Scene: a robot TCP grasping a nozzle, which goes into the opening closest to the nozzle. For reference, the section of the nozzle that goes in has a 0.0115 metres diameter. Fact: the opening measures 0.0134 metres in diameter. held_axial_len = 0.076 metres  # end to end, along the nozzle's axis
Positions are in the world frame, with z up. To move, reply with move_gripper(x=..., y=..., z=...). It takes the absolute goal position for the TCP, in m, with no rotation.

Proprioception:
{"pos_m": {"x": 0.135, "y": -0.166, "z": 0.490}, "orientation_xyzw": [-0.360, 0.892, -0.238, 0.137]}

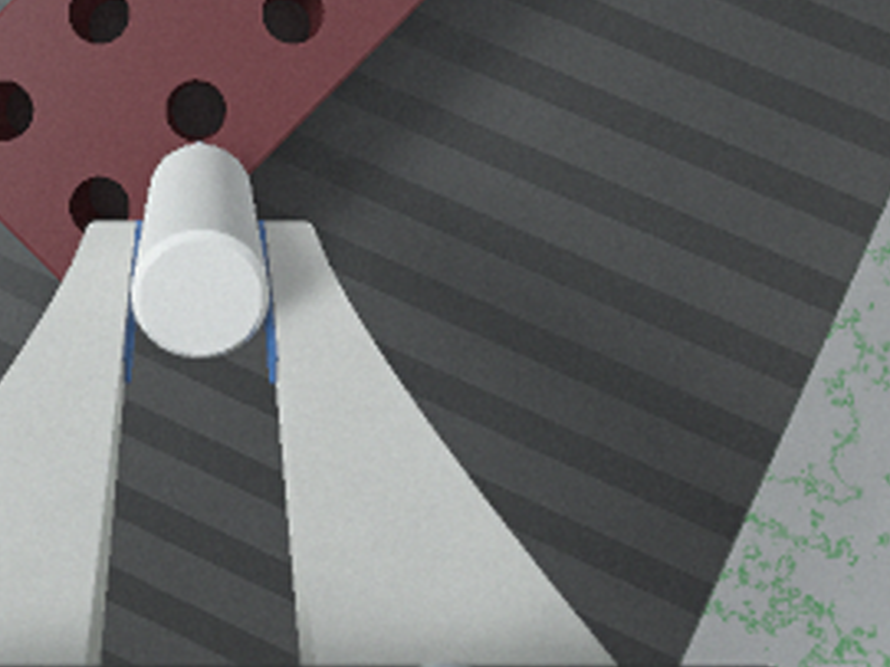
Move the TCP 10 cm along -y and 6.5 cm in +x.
move_gripper(x=0.200, y=-0.266, z=0.490)
